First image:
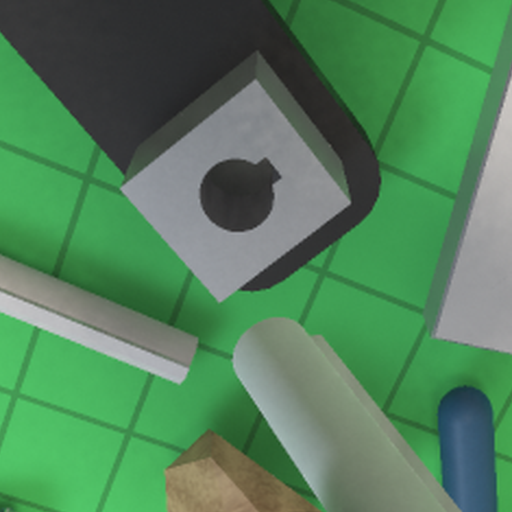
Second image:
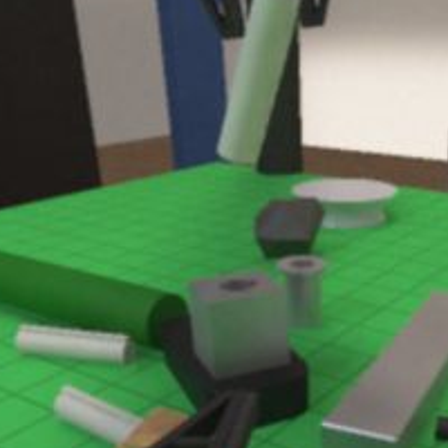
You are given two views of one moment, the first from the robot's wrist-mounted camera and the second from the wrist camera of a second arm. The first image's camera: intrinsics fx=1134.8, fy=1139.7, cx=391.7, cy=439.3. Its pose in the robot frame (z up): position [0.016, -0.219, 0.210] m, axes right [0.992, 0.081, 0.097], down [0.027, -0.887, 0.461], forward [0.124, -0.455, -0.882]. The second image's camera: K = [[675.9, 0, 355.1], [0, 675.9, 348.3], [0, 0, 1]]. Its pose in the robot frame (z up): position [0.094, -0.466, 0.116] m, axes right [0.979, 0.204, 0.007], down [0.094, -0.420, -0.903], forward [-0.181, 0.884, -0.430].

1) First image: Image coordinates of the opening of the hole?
(236, 196)
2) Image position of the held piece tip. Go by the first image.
(271, 353)
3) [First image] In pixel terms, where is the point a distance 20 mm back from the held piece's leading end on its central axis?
(337, 445)
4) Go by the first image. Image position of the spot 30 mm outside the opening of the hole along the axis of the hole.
(231, 259)
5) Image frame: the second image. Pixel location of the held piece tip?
(234, 154)
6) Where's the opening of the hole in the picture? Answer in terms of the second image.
(236, 285)
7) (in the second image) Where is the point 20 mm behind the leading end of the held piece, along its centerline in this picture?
(251, 88)
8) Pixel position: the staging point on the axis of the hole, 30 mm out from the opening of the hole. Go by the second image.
(229, 194)
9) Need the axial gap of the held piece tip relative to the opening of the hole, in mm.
43.5
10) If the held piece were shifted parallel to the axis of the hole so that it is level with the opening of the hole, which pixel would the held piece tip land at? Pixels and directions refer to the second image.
(244, 294)
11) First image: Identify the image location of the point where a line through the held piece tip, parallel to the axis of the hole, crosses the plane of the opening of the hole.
(270, 242)
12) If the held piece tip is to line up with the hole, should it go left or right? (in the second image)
left
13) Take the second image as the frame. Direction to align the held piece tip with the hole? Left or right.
left
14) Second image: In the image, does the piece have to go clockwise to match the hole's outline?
No.
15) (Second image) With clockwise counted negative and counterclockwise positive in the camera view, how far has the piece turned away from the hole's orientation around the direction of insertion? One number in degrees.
-37°
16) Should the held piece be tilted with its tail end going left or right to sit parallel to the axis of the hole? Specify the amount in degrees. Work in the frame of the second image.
17° left
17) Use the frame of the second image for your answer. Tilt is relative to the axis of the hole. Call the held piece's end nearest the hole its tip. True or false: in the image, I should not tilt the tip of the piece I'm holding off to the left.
True
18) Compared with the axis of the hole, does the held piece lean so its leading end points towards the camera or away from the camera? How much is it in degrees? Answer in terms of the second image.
16° away
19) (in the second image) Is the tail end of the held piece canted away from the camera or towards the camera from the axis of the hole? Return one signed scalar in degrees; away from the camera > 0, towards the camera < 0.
-16
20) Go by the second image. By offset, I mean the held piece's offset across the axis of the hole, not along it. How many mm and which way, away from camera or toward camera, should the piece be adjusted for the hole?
8.5 mm away from the camera.
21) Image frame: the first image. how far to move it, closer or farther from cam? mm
closer, 7.0 mm
